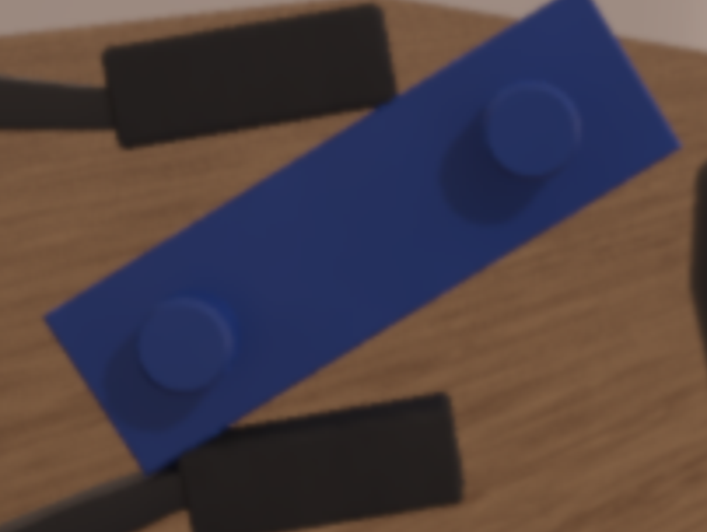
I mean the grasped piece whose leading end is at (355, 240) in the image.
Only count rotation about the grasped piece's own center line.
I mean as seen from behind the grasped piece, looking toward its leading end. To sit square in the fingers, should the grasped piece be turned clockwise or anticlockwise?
Anticlockwise
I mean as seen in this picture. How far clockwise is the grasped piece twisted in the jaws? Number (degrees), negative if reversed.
-22.2
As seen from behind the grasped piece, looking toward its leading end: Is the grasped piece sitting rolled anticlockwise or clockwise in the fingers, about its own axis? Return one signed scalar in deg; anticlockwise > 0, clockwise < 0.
-22.2
